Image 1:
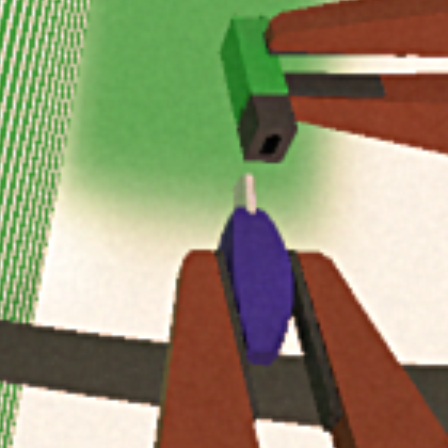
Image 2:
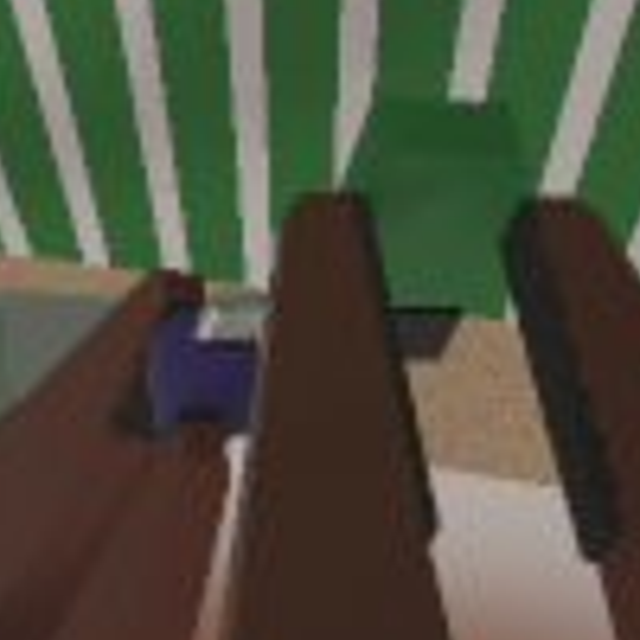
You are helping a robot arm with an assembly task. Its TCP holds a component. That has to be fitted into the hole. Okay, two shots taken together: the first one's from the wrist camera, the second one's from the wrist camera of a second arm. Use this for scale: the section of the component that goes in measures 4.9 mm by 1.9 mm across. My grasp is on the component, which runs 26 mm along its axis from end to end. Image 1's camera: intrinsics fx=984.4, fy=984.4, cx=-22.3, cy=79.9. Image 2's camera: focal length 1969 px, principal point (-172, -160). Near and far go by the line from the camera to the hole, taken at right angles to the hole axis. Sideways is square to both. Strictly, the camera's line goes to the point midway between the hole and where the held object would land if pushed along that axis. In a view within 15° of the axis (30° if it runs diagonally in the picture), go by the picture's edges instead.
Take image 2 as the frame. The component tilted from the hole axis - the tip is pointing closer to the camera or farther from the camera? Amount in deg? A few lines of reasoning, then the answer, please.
Tip at (238, 301)
20 mm back along its center line: (196, 396)
If it were straight, that would be at (198, 419)
The difference has a component of 19.8 px farther from the camera
At about 10.13 px/mm, that's 19.8 / 10.13 = 2.0 mm
Its tail end leans asin(2.0 / 20) = 6° that way, so its tip points closer to the camera
Answer: 6° closer

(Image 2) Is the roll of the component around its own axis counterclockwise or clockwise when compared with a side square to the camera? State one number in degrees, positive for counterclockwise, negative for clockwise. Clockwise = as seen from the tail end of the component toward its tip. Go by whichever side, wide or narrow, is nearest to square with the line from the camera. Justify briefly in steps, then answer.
Across its tip, its midline runs from (208, 303) to (267, 298)
Square to the camera, that would run from (209, 287) to (266, 314)
So it's rolled about 33° clockwise
Answer: -33

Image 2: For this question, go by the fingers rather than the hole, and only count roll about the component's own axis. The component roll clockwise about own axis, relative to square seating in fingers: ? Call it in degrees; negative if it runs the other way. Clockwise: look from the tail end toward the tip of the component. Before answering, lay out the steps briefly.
Across its tip, its midline runs from (208, 303) to (267, 298)
Square in the fingers, that would run from (207, 300) to (268, 301)
So it's rolled about 6° clockwise
Answer: 6

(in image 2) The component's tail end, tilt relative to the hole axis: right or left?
left

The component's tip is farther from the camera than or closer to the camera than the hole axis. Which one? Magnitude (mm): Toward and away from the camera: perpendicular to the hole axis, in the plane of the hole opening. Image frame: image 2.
4.3 mm farther

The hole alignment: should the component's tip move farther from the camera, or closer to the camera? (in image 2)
closer
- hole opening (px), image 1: (270, 145)
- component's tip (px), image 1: (242, 183)
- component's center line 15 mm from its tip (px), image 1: (251, 277)
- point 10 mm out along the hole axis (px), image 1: (284, 200)
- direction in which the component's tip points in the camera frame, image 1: [0.09, -0.77, 0.63]
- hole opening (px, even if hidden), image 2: (370, 320)
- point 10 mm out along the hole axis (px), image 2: (341, 387)
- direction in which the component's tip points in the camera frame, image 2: [0.02, -0.61, -0.80]
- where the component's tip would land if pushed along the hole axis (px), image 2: (264, 223)
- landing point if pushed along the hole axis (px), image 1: (229, 119)

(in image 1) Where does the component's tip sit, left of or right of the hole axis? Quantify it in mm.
5.1 mm left

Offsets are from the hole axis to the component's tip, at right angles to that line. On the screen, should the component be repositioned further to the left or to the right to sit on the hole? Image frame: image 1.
It should be repositioned further to the right.
